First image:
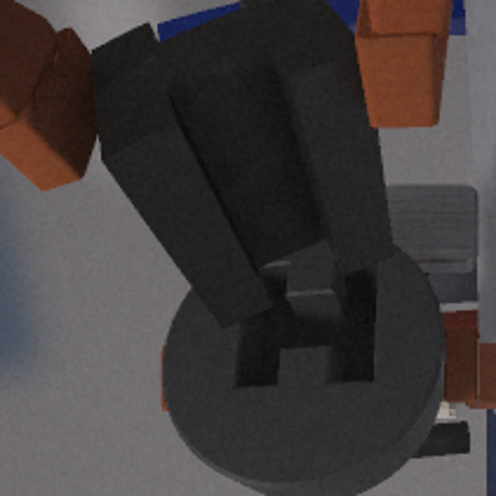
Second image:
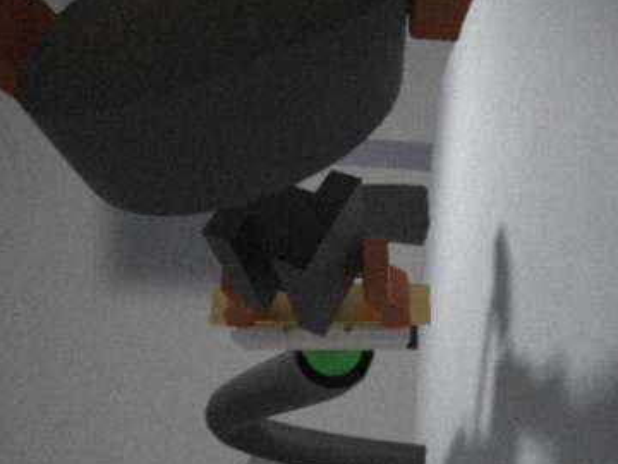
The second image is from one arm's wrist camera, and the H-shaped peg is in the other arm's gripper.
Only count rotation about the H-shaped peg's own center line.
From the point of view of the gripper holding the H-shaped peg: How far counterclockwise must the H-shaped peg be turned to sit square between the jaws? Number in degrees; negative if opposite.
-24
